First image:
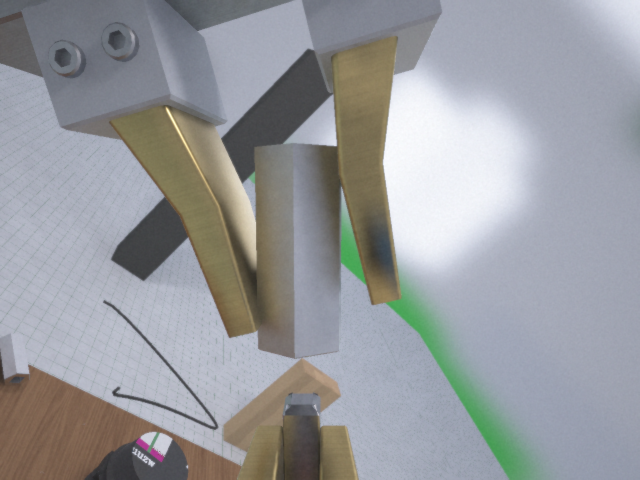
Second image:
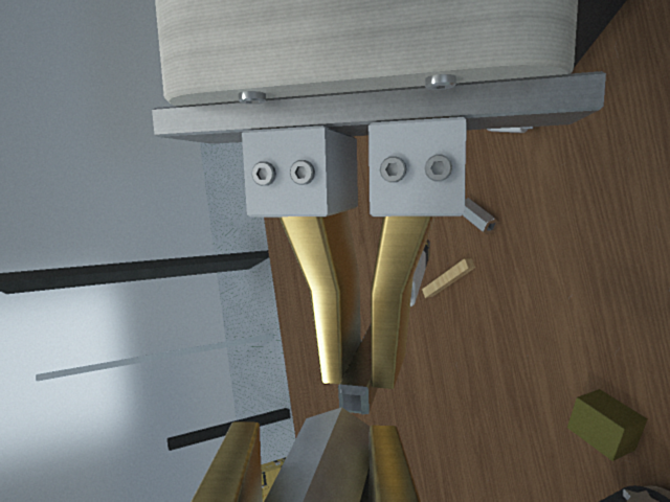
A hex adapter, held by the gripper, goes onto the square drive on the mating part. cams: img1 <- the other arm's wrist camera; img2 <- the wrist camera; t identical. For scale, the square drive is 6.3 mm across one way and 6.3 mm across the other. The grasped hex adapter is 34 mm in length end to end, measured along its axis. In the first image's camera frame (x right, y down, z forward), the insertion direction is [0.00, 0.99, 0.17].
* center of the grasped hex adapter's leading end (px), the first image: x=301, y=343
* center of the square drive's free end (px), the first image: x=302, y=398
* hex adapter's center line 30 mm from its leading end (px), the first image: x=300, y=171
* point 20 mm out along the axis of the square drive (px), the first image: x=301, y=287
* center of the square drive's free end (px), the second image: x=352, y=402
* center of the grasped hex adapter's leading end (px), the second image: x=342, y=441
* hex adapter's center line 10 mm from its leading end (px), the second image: x=326, y=482
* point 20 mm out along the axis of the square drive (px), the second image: x=322, y=470
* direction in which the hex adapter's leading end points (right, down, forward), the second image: [0.26, -0.32, 0.91]
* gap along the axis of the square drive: 9.2 mm
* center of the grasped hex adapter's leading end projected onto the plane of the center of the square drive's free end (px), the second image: x=353, y=413
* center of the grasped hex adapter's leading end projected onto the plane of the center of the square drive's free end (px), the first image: x=301, y=392
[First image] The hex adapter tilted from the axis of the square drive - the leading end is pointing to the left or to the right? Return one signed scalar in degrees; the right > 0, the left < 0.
0
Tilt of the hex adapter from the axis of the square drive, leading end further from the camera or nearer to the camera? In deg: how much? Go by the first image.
nearer, 4°
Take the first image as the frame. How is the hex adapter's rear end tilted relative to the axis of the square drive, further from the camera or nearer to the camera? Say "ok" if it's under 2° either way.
further
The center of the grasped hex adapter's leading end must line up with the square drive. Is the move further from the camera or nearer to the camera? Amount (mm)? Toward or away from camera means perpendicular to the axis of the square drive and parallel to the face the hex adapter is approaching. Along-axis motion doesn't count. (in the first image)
nearer, 2.4 mm
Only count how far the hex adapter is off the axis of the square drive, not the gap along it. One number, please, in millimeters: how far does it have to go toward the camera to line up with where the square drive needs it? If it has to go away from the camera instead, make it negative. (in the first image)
+2.4 mm
